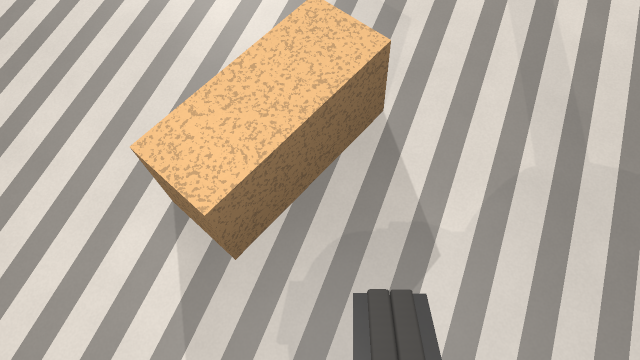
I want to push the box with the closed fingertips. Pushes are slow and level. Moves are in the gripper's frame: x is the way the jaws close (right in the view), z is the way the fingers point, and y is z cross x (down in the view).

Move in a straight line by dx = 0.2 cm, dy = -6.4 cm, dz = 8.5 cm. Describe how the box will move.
It slides, and turns counterclockwise by about 20° (seen from above).

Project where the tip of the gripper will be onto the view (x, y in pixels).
(379, 14)

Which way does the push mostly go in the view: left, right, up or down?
up

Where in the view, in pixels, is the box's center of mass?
(275, 126)

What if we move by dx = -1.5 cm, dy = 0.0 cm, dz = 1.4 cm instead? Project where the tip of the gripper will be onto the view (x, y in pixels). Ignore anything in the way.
(331, 283)
